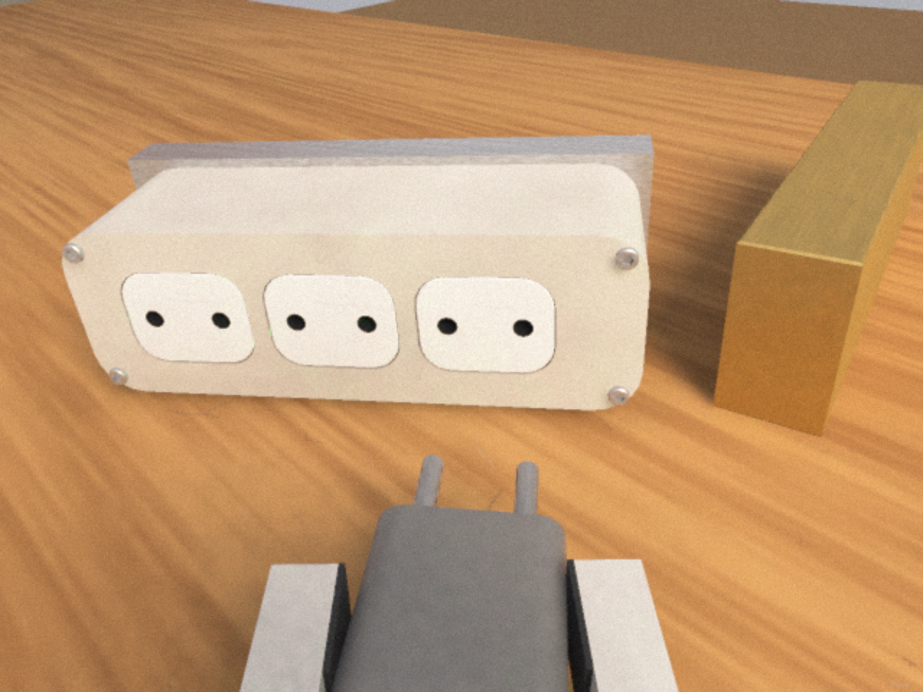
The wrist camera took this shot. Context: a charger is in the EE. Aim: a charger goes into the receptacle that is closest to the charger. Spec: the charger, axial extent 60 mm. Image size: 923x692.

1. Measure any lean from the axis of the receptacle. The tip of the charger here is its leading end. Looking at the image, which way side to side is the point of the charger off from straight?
Left

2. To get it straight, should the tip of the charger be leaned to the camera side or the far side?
Lean it 2° to the camera side.

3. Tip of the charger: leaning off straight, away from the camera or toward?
Away

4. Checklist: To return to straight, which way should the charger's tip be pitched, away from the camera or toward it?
The tip should be pitched 2° toward the camera.

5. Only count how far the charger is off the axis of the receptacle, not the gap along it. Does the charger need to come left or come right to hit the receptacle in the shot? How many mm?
Left, 5.2 mm

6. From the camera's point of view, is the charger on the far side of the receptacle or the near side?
The far side

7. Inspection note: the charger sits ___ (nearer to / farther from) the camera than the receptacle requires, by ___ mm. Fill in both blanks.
Farther from, 3.1 mm

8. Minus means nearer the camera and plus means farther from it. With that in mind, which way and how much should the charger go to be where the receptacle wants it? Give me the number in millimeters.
-3.1 mm

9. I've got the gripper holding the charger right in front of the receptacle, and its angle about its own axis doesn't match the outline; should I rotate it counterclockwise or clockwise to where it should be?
Rotate it 3° counterclockwise.

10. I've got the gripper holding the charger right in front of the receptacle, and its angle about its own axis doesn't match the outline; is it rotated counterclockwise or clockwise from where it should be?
It's rotated 3° clockwise from where it should be.
